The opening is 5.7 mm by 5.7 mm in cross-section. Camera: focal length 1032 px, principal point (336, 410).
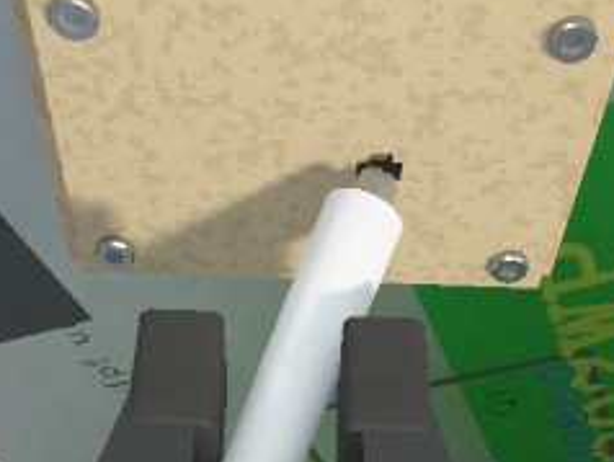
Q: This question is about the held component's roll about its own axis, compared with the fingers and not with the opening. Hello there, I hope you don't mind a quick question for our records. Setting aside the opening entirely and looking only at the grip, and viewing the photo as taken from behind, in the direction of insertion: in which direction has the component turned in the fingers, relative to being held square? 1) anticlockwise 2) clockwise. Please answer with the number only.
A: 1

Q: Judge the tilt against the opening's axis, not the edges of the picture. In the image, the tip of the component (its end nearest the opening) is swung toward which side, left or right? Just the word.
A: right

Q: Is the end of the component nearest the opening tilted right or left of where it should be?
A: right

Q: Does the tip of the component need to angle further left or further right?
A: Further left

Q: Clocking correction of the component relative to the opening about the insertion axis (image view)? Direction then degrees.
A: CW 23 deg

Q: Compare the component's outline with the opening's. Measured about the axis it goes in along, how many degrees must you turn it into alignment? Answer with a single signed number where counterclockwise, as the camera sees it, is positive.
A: -23 degrees

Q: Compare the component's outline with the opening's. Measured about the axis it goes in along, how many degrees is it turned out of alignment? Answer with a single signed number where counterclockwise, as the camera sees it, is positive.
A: +23 degrees

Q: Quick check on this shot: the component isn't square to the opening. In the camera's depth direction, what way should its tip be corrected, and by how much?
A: Away from the camera, 13°

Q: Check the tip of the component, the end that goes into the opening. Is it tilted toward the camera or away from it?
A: Toward the camera
